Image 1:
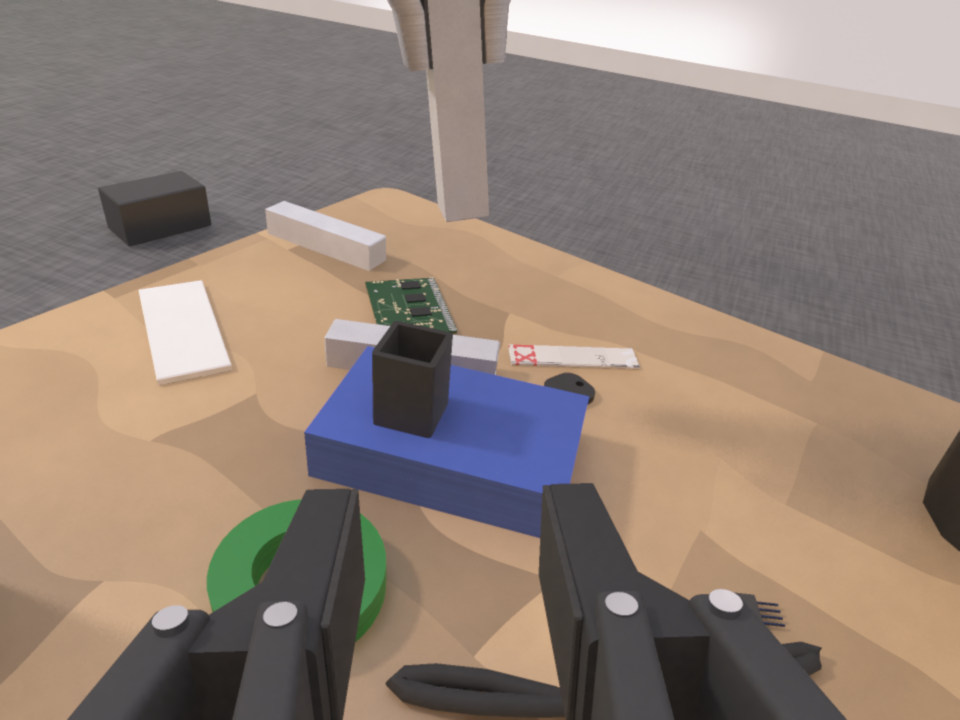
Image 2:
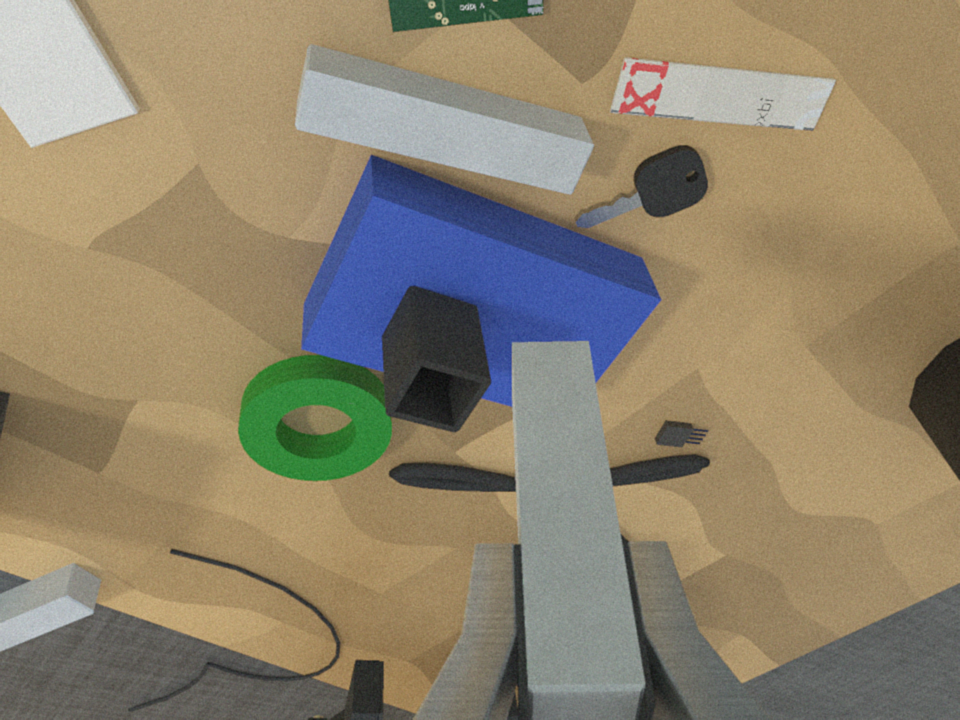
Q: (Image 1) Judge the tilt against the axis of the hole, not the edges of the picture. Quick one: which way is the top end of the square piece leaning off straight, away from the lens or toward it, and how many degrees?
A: Away from the lens, 2.2°

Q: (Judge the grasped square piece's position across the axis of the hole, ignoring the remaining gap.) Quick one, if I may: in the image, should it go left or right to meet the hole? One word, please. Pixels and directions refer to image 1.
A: left

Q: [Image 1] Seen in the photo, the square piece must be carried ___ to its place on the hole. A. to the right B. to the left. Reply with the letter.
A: B

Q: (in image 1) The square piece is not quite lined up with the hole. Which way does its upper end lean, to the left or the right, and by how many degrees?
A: To the left, 7.6°

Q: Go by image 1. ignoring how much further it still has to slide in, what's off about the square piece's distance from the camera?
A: it's too far

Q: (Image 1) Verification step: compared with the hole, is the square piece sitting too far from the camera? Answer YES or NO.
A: YES

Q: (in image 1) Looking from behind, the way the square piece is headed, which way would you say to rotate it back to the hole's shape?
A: Clockwise.
